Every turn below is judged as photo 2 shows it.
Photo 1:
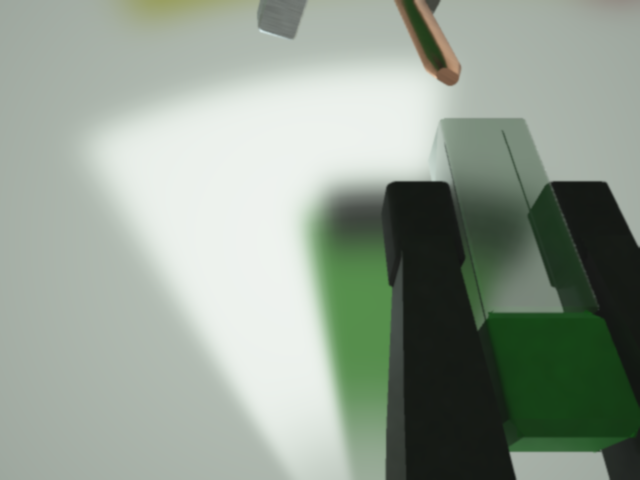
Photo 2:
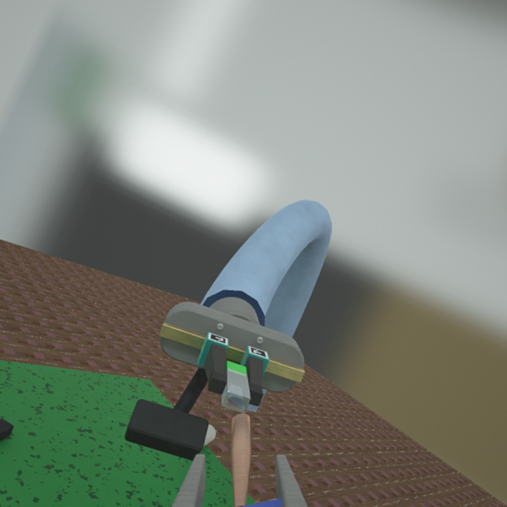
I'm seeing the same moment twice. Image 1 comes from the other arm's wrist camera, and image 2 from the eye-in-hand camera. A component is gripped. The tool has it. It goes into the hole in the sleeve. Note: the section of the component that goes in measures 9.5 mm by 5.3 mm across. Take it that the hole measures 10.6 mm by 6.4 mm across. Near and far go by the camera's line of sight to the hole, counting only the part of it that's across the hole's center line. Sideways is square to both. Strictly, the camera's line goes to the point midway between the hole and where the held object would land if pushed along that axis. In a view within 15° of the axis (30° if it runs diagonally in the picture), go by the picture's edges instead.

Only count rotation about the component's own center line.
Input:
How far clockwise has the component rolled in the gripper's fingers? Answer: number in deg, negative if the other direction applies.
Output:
-12
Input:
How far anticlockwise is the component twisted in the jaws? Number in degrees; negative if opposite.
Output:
12
